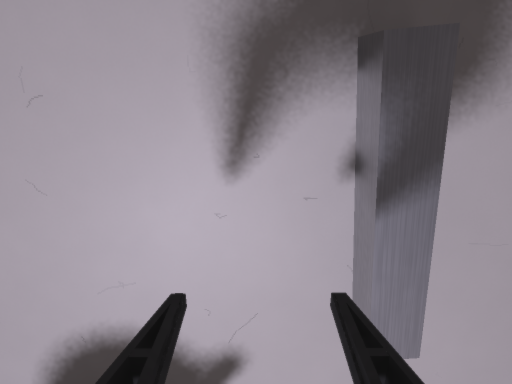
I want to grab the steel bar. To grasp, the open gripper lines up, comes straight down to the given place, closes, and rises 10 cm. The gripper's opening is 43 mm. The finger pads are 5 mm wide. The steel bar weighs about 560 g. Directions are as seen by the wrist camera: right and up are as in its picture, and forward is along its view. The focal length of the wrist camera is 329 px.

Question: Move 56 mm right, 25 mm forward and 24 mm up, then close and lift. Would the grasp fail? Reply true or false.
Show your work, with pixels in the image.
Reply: Open fingertips: [350, 213] and [465, 212]
Their height above the table: 19 mm
Way in: clear.
The fingers overlap it by 7 mm from their tips.
Width at the pads: 21 mm
Once gripped, the pads press on it head-on.
Weight: about 560 g
Center of mass: [391, 210], 2 mm horizontally from the middle of where it's gripped
The pads can hold that.
Answer: false
